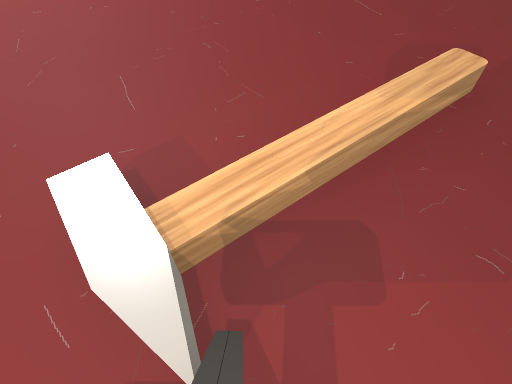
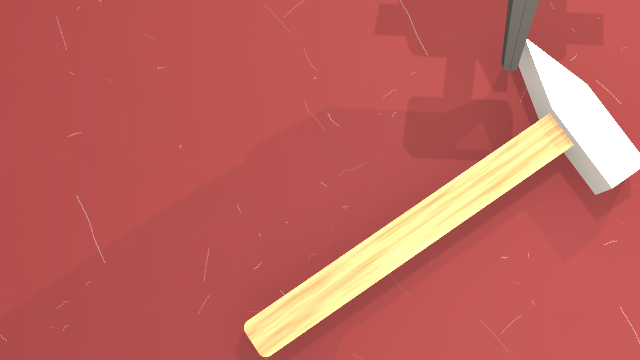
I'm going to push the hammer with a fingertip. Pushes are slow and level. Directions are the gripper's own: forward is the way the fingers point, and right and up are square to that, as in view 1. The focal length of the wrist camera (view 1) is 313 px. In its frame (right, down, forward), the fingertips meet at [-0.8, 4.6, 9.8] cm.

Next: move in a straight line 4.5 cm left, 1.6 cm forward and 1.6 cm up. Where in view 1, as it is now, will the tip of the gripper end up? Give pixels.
[109, 270]

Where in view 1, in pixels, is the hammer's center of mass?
[161, 230]

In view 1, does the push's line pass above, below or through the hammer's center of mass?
Below it

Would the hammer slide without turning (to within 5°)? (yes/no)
no
